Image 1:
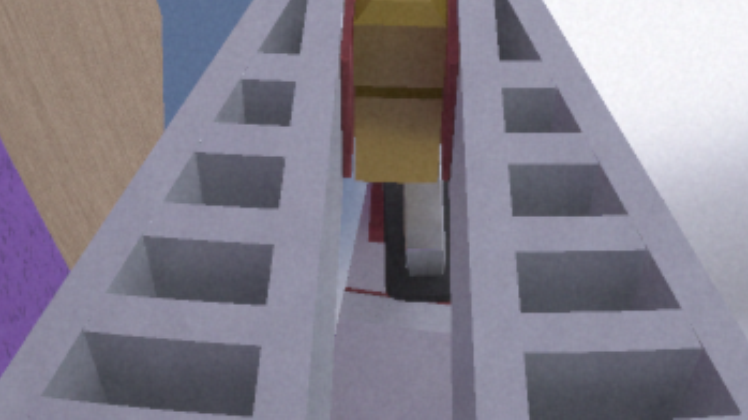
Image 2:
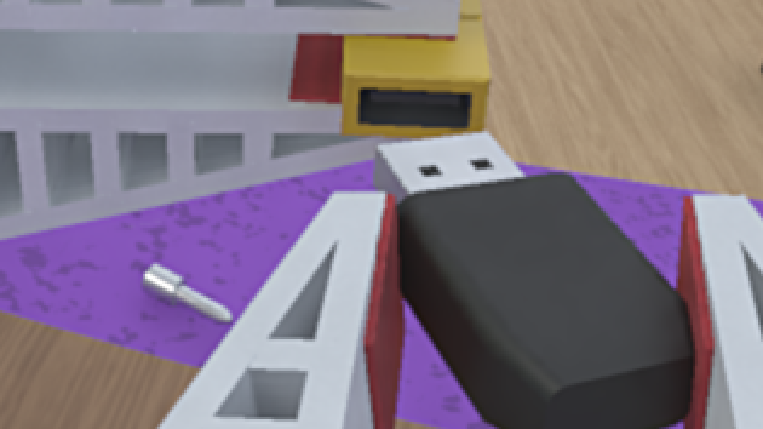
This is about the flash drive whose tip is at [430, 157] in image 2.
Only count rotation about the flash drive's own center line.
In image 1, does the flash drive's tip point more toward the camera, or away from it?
toward
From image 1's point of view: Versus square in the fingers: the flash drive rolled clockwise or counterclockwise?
counterclockwise
